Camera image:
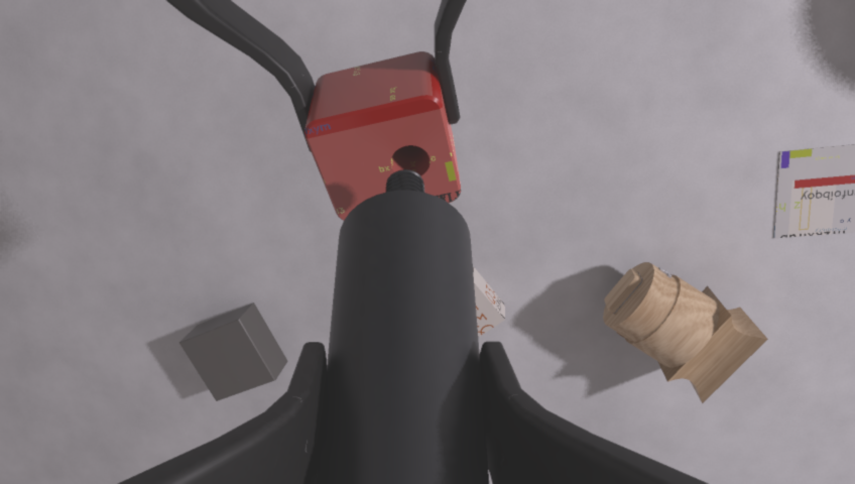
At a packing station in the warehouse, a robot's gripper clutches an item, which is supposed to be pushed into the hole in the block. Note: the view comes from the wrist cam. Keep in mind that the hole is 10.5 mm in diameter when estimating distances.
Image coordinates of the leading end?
[405, 185]

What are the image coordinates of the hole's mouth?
[410, 162]

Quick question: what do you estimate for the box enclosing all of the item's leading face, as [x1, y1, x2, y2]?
[386, 169, 424, 200]

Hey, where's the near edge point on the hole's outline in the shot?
[410, 145]

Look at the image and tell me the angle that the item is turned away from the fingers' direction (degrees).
26

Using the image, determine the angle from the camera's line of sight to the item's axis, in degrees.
35

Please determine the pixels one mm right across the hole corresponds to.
3.8

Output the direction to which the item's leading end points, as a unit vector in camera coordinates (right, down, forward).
[-0.01, -0.65, 0.76]

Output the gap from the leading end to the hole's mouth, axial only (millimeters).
11

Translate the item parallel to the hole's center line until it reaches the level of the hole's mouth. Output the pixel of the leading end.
[404, 162]

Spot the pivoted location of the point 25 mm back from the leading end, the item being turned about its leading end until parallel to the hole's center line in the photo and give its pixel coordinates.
[406, 250]

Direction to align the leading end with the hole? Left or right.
Right

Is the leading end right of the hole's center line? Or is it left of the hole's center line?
Left

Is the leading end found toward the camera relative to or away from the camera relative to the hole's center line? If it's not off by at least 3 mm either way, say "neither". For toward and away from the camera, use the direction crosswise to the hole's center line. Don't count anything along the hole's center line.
neither

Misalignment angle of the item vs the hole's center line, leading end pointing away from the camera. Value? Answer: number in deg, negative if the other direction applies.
0

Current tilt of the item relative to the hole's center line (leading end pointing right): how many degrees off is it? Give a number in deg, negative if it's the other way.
1
